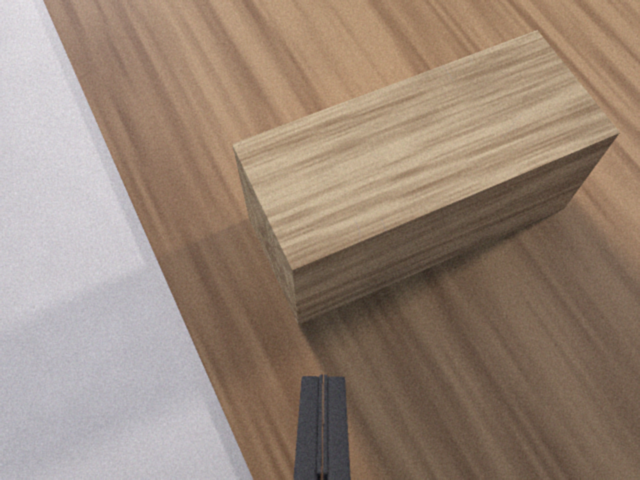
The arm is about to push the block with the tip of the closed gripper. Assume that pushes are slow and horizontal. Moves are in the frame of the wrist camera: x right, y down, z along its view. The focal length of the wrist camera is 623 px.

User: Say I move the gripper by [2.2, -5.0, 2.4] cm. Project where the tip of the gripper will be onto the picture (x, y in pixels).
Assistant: [414, 177]

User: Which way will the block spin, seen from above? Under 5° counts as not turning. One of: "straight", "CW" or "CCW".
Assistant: CW
